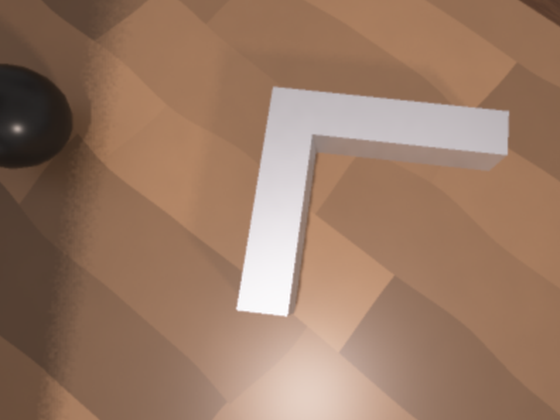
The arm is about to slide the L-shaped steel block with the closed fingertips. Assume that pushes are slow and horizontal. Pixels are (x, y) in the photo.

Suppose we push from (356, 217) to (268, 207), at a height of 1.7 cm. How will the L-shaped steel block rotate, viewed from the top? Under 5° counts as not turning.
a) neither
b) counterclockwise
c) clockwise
c
